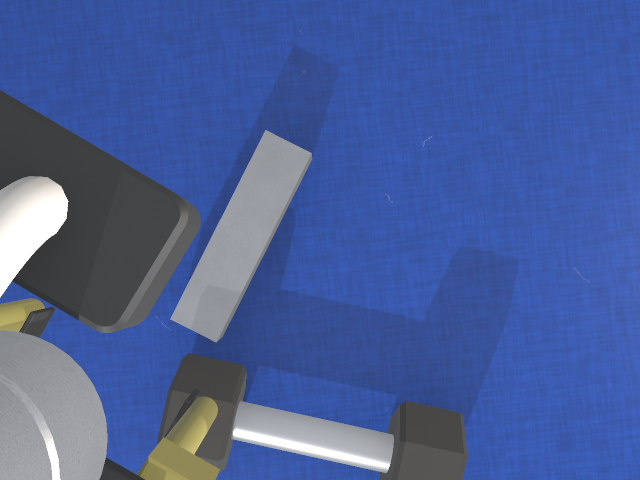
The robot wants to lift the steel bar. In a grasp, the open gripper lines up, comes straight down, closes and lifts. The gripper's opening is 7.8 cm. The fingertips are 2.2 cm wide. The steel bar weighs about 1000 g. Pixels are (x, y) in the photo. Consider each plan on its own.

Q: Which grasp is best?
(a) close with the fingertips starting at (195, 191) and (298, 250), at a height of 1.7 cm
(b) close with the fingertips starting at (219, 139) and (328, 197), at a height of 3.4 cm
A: (a)

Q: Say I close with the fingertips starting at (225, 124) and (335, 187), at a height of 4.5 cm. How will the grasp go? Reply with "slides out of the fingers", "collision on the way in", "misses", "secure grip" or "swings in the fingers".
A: misses

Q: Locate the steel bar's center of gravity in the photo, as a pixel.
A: (243, 236)
